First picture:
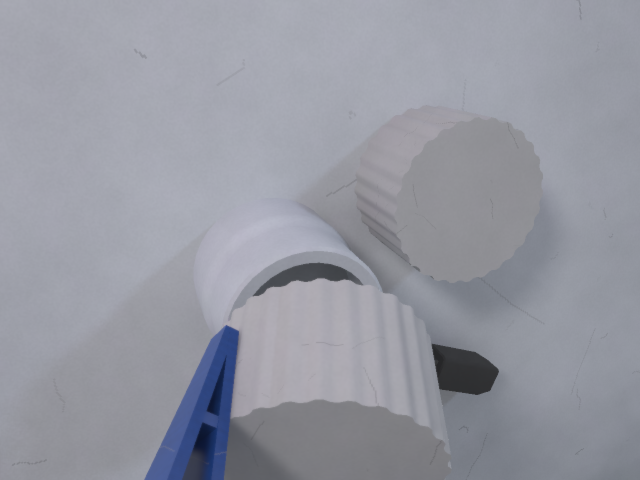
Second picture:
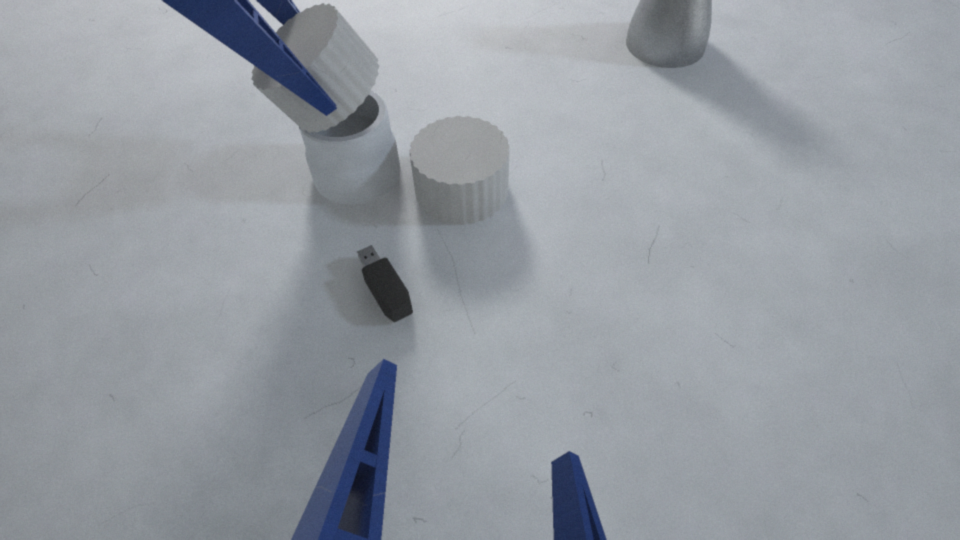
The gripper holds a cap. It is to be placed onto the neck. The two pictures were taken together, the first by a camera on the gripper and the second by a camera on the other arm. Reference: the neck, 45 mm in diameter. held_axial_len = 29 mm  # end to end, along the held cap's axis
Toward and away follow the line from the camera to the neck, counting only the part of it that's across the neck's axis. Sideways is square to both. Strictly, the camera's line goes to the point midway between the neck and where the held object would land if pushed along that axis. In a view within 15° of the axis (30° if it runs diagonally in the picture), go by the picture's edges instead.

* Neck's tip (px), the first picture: (308, 328)
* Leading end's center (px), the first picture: (324, 353)
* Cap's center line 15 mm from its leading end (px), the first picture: (324, 409)
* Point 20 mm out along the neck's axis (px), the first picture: (335, 369)
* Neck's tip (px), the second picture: (342, 112)
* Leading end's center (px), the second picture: (336, 90)
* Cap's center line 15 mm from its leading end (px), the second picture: (315, 68)
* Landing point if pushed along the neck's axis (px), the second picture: (342, 112)
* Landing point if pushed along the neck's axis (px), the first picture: (307, 328)
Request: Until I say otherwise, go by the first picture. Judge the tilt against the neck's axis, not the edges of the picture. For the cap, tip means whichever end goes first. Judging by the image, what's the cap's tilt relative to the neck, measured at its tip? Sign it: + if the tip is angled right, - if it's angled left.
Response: 26°
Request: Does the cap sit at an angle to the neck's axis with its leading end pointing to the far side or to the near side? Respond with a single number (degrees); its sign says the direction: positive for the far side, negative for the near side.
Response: -10
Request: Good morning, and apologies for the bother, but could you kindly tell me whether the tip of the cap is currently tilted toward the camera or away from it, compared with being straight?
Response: Toward
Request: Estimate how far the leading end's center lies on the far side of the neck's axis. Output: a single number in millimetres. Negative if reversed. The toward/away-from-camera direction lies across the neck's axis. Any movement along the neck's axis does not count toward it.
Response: 0
